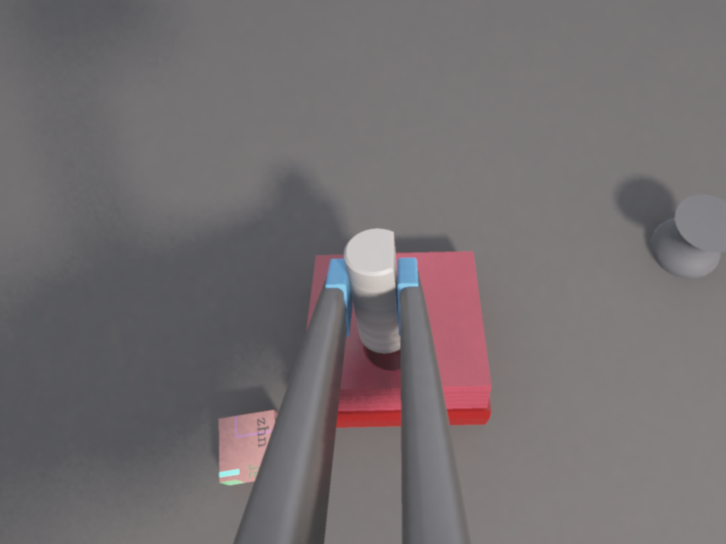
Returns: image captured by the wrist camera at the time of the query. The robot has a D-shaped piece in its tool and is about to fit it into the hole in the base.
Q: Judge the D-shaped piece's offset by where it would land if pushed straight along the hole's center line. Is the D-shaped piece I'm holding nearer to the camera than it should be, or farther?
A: It's farther than it should be.
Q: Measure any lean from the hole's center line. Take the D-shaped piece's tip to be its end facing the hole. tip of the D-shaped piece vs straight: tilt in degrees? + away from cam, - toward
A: +2°
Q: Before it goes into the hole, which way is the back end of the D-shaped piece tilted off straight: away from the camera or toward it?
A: The back end is tilted 2° toward the camera.
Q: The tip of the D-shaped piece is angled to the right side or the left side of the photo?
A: It is angled to the right side.
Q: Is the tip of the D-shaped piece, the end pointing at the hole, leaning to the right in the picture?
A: Yes
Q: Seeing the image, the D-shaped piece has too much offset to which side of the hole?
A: The left
